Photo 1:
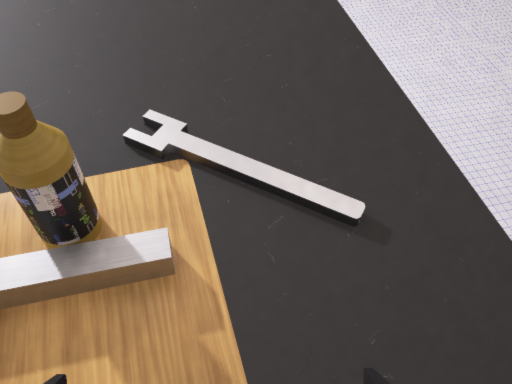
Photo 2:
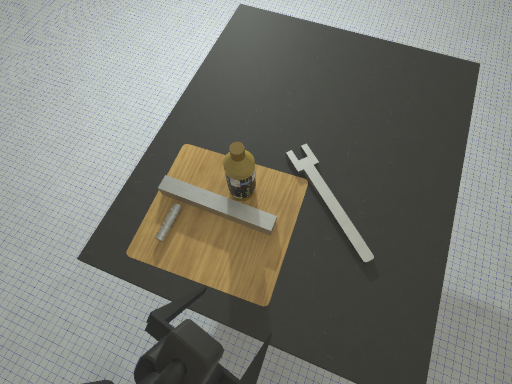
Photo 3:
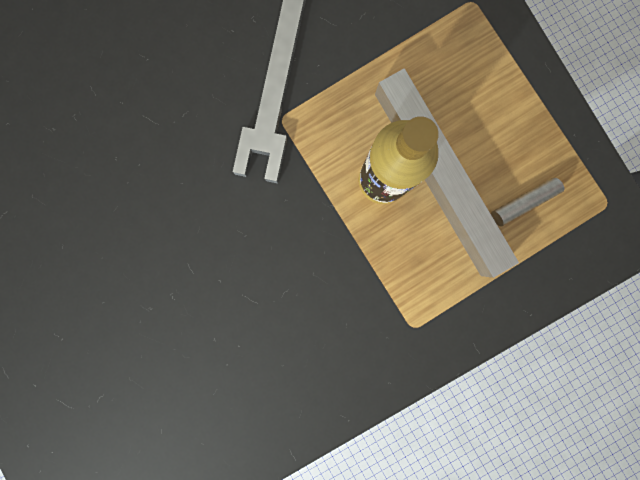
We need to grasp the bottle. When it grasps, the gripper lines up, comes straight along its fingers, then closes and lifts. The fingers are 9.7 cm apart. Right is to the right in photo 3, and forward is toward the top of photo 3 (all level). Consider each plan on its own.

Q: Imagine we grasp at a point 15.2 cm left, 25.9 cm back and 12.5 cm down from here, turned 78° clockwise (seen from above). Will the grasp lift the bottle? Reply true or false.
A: false

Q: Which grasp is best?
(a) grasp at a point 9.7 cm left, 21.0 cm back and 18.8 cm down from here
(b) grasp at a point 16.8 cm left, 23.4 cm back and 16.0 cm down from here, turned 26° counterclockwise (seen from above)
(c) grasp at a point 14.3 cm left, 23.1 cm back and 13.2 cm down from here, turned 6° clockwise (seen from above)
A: (b)

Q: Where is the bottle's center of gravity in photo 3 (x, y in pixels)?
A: (394, 165)

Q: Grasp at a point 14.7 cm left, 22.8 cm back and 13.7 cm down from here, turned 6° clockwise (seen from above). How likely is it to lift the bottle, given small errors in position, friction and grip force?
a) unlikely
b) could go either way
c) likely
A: a

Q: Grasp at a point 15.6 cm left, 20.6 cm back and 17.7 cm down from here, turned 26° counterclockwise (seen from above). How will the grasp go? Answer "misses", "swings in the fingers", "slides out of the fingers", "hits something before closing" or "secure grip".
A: slides out of the fingers

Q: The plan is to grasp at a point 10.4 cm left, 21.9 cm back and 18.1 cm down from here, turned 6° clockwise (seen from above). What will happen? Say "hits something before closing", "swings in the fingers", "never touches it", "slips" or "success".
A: never touches it
